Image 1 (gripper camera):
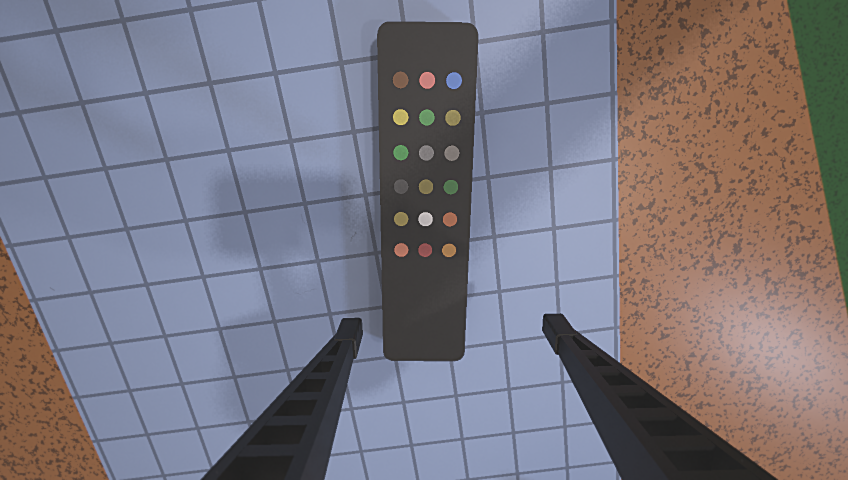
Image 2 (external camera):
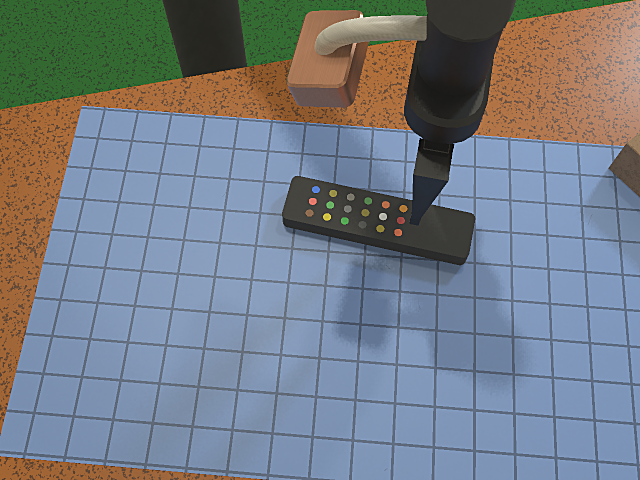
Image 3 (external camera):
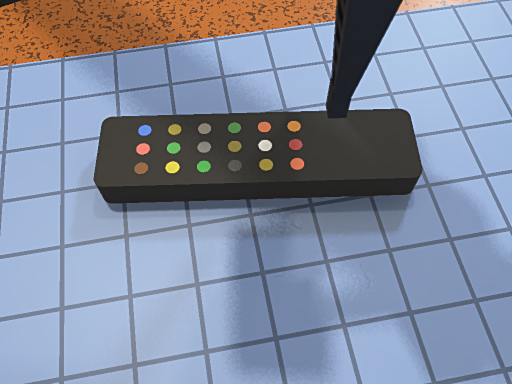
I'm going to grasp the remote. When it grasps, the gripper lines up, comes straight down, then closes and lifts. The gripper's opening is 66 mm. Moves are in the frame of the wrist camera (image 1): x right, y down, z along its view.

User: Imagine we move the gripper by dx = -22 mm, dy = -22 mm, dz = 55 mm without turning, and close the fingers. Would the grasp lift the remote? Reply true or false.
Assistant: false

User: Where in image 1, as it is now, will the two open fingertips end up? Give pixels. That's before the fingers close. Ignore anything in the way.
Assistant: (334, 259) and (466, 257)
